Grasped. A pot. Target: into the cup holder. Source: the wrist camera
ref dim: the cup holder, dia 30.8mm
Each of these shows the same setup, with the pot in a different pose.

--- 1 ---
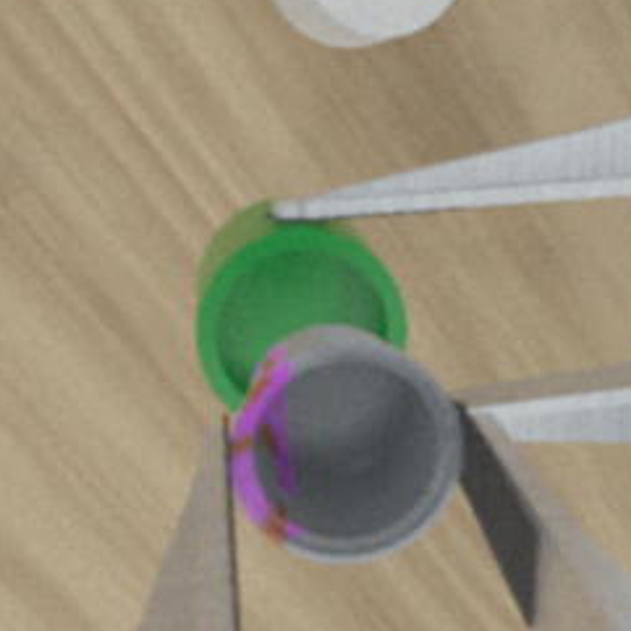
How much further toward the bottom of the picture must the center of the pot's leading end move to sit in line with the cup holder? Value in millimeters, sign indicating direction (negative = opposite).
3

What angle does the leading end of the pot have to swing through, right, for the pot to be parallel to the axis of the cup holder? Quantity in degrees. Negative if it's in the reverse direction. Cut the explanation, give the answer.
-0.2

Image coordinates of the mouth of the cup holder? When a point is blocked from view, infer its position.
(302, 335)

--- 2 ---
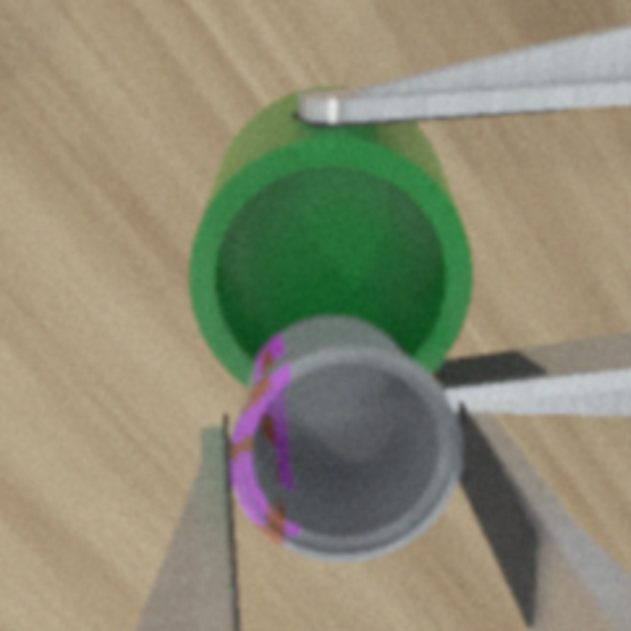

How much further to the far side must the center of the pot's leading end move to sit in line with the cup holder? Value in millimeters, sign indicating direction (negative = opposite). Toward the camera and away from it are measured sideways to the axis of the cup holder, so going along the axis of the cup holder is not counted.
-15

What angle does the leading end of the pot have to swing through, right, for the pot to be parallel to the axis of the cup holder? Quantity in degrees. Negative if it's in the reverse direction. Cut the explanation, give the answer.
5.6

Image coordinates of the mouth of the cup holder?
(330, 283)

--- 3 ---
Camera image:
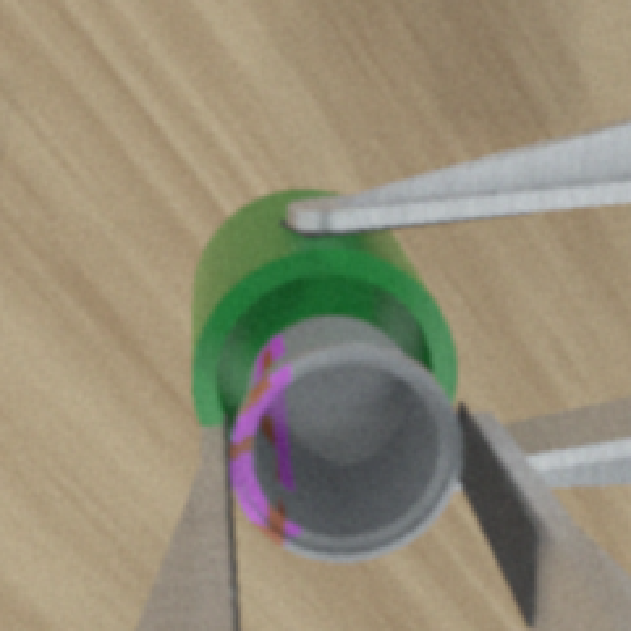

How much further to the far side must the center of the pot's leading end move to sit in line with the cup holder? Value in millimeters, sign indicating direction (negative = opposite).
0

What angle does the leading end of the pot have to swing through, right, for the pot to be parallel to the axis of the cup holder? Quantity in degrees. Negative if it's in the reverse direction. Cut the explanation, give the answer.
0.0

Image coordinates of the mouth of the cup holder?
(325, 380)

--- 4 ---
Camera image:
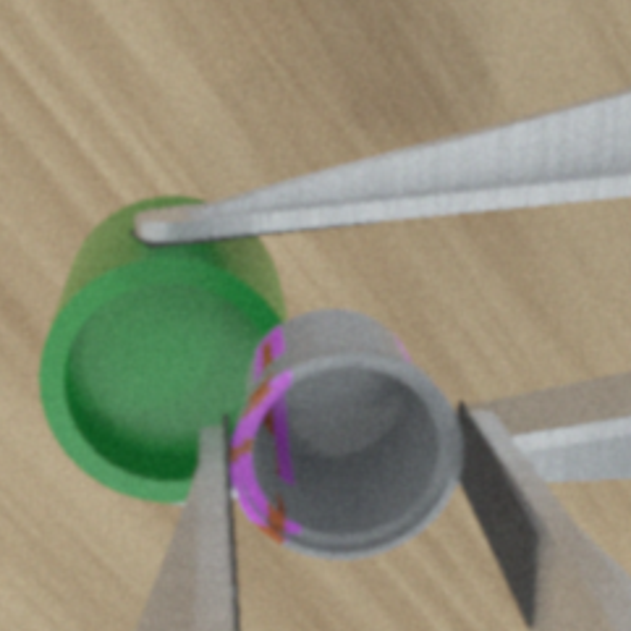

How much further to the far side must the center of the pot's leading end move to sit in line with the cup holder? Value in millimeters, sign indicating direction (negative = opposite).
2

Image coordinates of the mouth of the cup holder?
(170, 386)

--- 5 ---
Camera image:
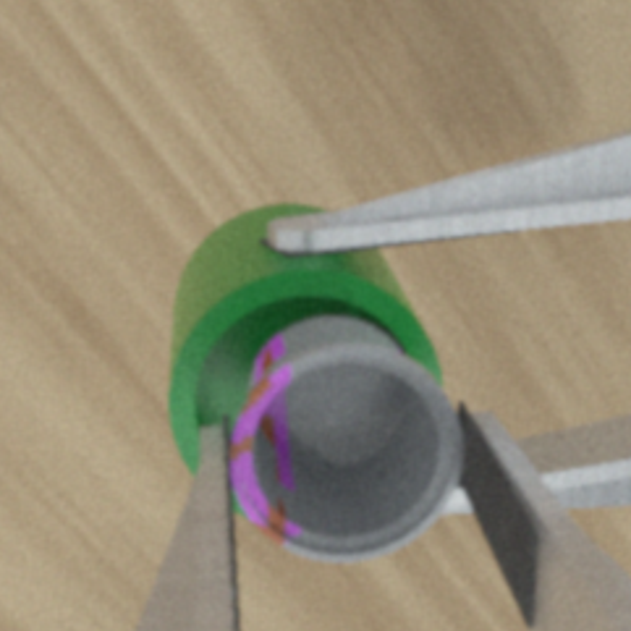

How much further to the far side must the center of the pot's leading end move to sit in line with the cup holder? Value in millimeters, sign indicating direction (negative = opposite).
0

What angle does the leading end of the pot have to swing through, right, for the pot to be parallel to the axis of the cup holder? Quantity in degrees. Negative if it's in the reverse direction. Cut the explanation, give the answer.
0.0

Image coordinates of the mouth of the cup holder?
(307, 404)

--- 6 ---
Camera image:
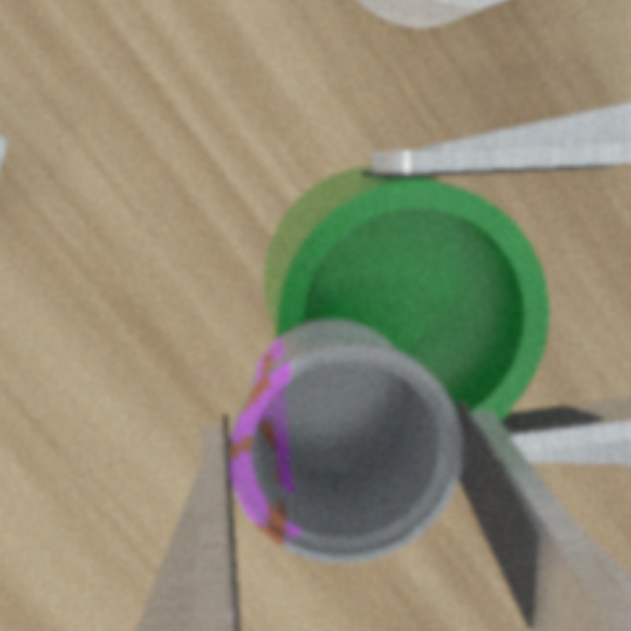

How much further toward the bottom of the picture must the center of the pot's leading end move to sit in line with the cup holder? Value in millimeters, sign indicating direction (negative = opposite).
-10

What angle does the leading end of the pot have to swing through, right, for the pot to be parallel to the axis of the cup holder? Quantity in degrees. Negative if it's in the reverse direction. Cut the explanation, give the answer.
0.2

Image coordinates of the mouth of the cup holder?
(414, 322)

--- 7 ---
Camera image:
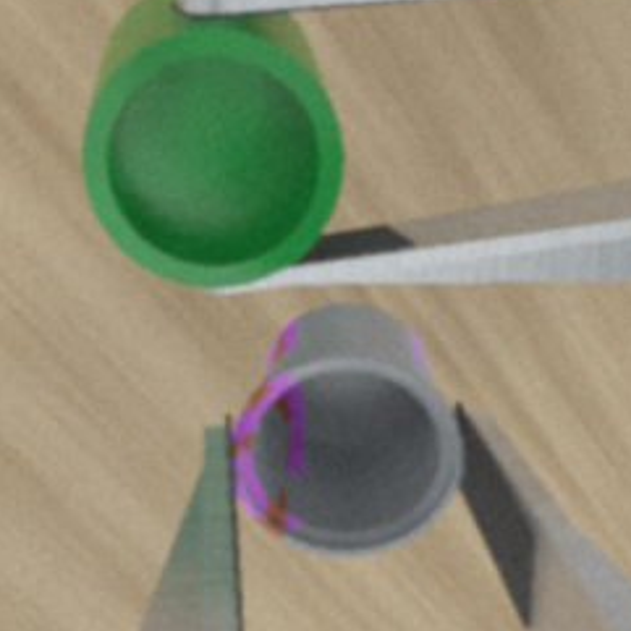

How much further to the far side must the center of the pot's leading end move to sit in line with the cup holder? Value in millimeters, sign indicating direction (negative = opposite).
-24

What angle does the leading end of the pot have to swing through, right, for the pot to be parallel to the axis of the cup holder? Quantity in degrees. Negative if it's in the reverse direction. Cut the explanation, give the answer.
-6.5

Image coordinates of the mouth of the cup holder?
(214, 166)

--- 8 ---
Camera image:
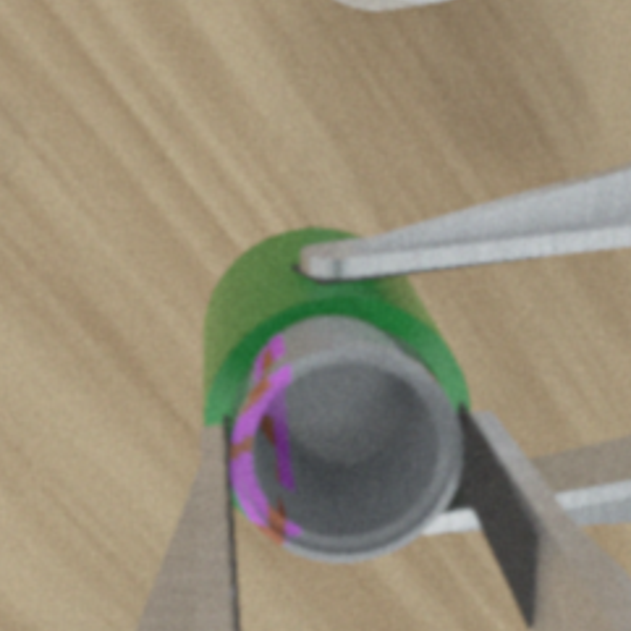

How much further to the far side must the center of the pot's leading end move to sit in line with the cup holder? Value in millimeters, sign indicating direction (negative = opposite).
6

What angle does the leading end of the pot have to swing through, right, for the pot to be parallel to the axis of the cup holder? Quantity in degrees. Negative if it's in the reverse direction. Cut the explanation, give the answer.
0.0

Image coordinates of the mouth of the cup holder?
(338, 427)
